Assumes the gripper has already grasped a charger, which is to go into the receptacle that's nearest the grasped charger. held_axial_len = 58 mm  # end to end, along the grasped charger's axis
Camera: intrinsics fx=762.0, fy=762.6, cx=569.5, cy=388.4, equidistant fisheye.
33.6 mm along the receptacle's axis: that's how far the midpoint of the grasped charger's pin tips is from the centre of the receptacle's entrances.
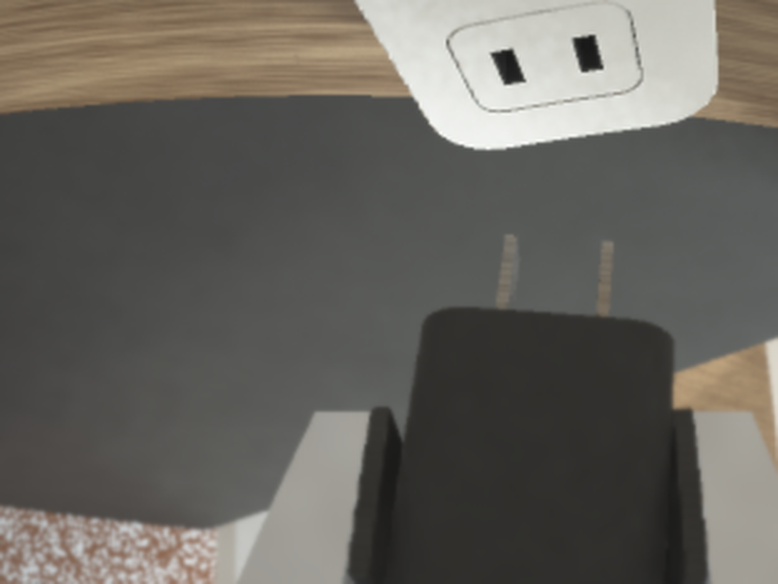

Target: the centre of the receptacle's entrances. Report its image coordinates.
(547, 60)
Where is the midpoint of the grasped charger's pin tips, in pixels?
(559, 248)
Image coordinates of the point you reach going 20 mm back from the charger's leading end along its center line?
(545, 386)
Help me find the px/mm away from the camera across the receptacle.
4.1
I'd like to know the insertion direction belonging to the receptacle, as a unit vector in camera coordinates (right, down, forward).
[-0.05, -0.96, 0.29]
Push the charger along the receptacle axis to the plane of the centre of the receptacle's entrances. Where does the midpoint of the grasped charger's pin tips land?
(551, 60)
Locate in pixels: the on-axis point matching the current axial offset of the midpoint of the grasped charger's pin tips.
(556, 248)
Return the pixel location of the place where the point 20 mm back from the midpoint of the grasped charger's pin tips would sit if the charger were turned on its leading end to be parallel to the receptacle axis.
(566, 390)
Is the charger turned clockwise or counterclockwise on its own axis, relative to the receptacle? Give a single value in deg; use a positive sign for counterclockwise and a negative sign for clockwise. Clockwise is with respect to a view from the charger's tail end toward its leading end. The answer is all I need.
-11
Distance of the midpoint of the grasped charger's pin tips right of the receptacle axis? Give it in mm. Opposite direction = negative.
0.5
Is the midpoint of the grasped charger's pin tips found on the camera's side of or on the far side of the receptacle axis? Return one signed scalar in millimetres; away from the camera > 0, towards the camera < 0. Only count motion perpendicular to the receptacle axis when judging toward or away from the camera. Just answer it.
0.0
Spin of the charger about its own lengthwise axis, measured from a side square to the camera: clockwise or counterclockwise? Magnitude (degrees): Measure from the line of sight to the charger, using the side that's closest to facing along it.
3° counterclockwise
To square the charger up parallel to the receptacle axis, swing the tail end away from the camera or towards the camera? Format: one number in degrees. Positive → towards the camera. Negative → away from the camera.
-3
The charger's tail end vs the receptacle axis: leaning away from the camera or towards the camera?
towards
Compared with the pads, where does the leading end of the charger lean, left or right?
right
